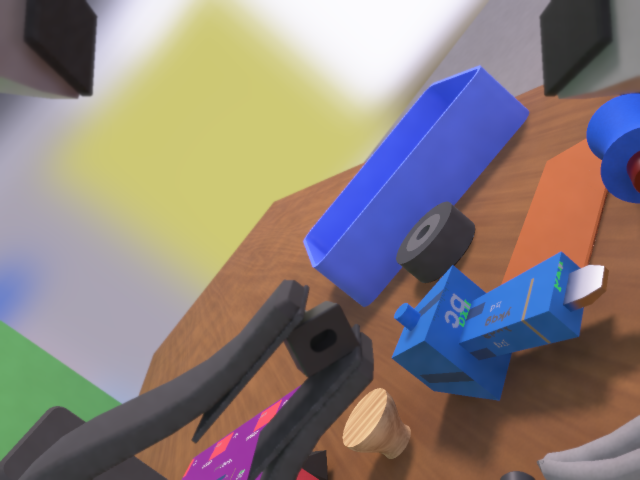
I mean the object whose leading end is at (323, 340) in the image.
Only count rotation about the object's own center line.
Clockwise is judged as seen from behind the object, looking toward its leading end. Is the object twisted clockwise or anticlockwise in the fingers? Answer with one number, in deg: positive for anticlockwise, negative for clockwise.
24

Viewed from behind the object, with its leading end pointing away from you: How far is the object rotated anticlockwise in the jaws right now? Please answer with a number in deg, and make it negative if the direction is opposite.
24

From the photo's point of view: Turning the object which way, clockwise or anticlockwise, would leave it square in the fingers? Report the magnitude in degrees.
Anticlockwise, 24°
